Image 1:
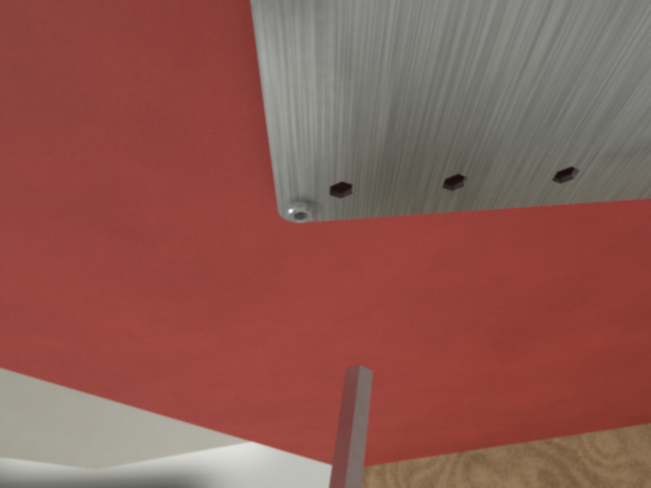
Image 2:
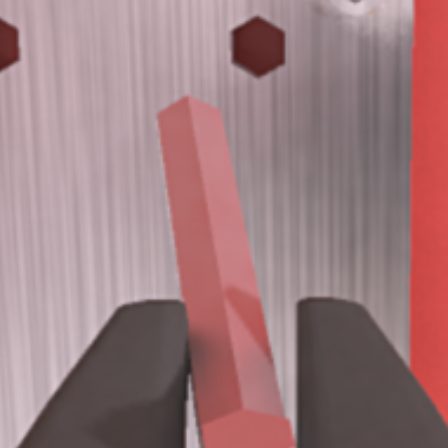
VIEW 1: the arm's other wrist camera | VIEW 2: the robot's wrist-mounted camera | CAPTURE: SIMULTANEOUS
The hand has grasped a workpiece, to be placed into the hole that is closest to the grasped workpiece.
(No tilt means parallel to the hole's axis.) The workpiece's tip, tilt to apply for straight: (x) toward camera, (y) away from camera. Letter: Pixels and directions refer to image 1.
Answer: x
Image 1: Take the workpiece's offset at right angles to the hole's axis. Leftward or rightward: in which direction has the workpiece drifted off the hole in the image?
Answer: Leftward
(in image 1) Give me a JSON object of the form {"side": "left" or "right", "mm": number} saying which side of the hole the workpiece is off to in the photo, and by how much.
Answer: {"side": "left", "mm": 1.3}
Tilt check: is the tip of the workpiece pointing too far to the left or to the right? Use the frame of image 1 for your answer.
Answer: right
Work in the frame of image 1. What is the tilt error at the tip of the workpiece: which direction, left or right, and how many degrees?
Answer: Right, 12.7°
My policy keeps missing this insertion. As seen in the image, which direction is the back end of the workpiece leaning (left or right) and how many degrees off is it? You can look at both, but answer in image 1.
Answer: Left, 12.7 degrees
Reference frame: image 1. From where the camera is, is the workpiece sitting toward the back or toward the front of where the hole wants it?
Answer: back
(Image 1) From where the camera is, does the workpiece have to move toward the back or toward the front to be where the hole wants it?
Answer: front
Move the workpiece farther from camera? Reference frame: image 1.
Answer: No
